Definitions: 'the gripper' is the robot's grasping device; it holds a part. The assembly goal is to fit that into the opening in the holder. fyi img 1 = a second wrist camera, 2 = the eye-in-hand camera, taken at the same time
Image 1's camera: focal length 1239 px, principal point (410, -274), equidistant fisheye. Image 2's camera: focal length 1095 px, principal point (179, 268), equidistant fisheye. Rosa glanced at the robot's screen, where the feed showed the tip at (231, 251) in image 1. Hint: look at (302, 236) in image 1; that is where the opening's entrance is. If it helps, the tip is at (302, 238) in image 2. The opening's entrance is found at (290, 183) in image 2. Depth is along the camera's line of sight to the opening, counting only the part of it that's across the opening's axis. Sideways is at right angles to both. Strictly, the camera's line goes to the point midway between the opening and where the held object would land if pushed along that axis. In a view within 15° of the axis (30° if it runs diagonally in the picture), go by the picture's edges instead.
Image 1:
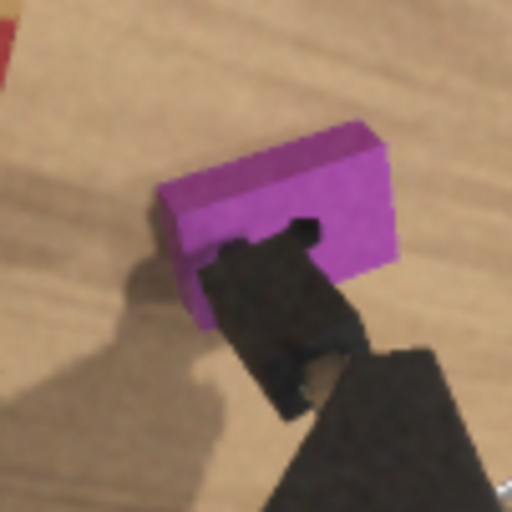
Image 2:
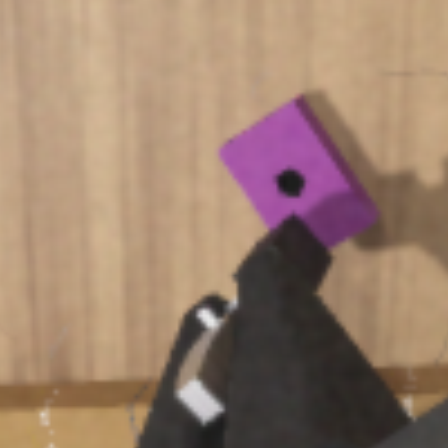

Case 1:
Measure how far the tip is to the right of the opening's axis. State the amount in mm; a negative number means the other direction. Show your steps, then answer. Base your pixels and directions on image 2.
Tip at (302, 238), opening at (290, 183)
Gap along the axis ≈ 2.3 mm
Pushed straight in, it lands at (305, 234)
Its miss has a component of 17.0 px to the right
Scale that way ≈ 5.56 px/mm
Offset = 17.0 / 5.56 = 3.1 mm
=> 3.1
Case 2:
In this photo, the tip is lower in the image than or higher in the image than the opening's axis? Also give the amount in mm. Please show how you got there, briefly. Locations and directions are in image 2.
Tip at (302, 238), opening at (290, 183)
Gap along the axis ≈ 2.3 mm
Pushed straight in, it lands at (305, 234)
Its miss has a component of 49.3 px toward the bottom of the picture
Scale that way ≈ 5.37 px/mm
Offset = 49.3 / 5.37 = 9.2 mm
=> 9.2 mm lower
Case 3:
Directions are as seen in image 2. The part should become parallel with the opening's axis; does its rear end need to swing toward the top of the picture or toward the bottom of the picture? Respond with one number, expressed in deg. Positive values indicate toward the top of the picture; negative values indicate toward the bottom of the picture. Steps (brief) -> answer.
Tip at (302, 238)
50 mm back along its center line: (225, 360)
If it were straight, that would be at (225, 360)
The difference has a component of 0.0 px toward the top of the picture
At about 6.61 px/mm, that's 0.0 / 6.61 = 0.0 mm
Its rear end leans asin(0.0 / 50) = 0° that way
=> 0
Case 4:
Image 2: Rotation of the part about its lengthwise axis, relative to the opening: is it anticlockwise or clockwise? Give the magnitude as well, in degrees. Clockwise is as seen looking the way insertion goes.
Can't tell exactly from this view: somewhere between 14° clockwise and 21° anticlockwise. I'd look again from closer, or from another side.
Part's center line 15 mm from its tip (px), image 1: (289, 328)
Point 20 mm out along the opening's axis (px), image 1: (387, 332)
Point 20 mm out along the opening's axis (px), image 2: (263, 218)
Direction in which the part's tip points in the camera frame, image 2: [0.31, -0.35, 0.88]
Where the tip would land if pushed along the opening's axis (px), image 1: (223, 241)
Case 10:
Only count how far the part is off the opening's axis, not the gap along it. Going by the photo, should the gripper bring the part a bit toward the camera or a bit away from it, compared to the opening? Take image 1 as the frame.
A bit away from the camera, 6.3 mm.
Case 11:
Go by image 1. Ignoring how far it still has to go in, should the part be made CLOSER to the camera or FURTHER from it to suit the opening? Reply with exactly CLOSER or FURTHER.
FURTHER
